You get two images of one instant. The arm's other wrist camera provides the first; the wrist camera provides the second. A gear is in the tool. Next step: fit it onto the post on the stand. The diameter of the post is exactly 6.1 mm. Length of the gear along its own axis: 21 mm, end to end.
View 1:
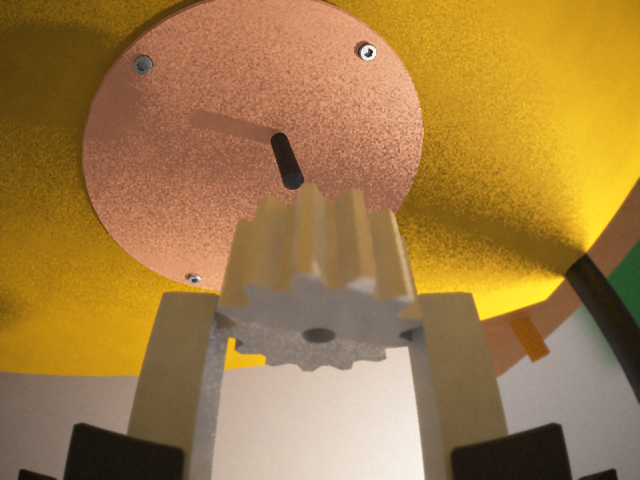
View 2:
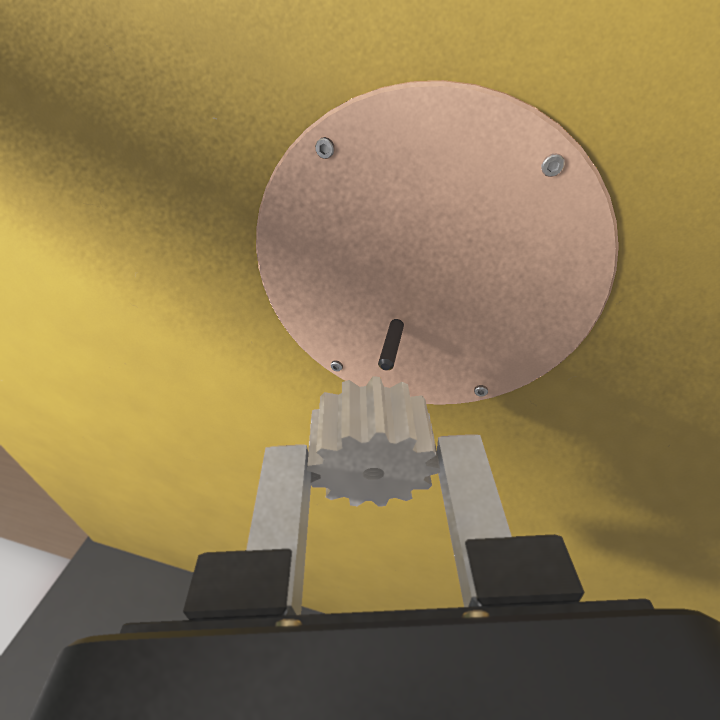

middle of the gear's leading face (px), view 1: (318, 252)
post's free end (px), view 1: (294, 183)
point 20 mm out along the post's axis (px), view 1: (312, 232)
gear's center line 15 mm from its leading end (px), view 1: (318, 310)
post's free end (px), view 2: (385, 367)
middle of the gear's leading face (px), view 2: (370, 418)
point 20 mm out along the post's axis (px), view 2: (374, 406)
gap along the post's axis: 25.9 mm
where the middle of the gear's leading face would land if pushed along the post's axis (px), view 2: (385, 365)
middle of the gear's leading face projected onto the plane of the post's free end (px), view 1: (294, 186)
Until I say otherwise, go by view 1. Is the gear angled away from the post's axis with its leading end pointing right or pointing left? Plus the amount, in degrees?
15° right
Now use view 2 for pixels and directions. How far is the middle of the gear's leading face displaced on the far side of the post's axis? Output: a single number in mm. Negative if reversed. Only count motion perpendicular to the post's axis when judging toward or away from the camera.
-0.8
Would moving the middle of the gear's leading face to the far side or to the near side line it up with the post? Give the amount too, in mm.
0.8 mm to the far side
